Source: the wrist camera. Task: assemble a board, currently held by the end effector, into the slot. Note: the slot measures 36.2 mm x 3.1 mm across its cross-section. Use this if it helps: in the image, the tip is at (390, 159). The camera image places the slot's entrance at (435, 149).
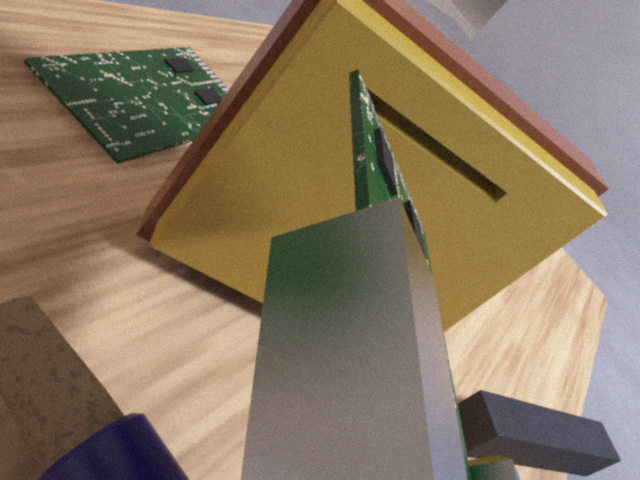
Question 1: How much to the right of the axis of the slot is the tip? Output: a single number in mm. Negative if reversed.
-8.0
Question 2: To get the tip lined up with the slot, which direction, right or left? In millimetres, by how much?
8.0 mm right
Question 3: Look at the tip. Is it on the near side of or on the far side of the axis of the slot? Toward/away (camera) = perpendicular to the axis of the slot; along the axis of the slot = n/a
Near side
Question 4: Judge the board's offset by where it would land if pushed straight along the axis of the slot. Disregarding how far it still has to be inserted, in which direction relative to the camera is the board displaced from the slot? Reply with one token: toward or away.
toward
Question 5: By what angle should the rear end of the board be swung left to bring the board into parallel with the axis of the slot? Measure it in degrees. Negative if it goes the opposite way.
0
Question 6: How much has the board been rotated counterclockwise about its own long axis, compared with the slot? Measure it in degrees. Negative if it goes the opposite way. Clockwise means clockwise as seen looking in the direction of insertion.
-30
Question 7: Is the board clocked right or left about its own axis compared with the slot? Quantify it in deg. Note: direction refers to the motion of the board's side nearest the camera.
30° right
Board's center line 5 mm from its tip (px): (392, 176)
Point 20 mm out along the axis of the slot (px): (452, 216)
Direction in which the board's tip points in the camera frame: [0.01, -0.65, 0.76]
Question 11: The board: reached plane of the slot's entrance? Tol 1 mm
No
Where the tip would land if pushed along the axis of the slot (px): (387, 136)
